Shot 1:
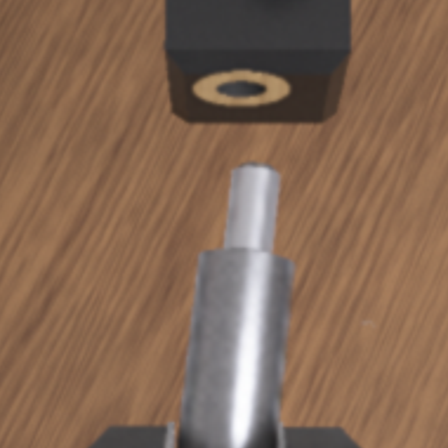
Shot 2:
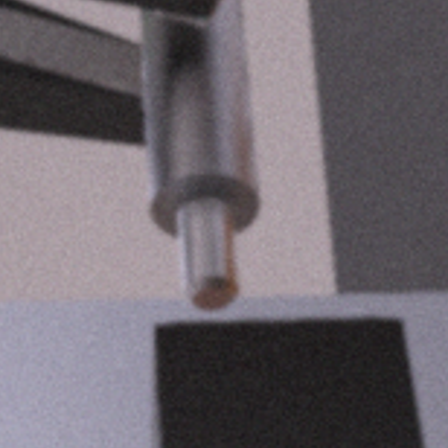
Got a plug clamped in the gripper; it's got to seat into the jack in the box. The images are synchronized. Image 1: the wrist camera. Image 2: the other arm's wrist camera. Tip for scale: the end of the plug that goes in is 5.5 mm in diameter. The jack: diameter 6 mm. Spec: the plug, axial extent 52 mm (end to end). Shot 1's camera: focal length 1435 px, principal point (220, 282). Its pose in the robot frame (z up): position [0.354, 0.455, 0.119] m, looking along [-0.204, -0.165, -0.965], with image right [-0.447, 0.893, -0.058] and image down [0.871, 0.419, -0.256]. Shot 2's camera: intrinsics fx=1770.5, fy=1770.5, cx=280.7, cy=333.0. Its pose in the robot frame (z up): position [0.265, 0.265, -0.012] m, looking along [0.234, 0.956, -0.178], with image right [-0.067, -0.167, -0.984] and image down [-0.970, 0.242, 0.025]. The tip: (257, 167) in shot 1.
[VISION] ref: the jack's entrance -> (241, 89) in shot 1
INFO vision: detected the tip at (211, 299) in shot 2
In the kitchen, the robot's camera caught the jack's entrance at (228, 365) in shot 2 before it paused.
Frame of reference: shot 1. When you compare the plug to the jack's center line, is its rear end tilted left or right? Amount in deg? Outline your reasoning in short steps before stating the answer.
Tip at (257, 167)
30 mm back along its center line: (228, 430)
If it were straight, that would be at (257, 431)
The difference has a component of 28.5 px left
At about 9.18 px/mm, that's 28.5 / 9.18 = 3.1 mm
Its rear end leans asin(3.1 / 30) = 6° that way, so its tip points right
=> Left, 6°
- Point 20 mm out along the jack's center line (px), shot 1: (240, 258)
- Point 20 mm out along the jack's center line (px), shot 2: (214, 207)
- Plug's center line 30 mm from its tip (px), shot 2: (194, 65)
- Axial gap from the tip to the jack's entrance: 9.6 mm
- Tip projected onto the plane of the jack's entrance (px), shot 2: (218, 378)
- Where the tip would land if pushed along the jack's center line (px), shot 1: (257, 86)
